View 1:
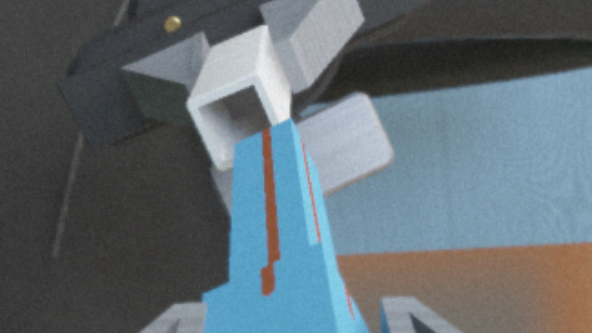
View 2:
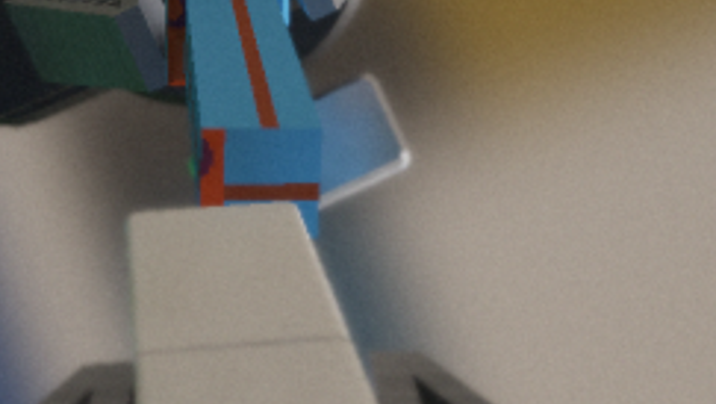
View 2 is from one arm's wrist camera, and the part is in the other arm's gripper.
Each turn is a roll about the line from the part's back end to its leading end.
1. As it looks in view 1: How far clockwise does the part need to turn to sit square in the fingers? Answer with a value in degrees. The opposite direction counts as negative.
24
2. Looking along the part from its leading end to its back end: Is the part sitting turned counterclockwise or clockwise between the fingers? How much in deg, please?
24° clockwise
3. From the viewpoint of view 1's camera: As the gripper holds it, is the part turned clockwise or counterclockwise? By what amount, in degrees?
24° counterclockwise
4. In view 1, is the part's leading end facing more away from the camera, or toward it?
away
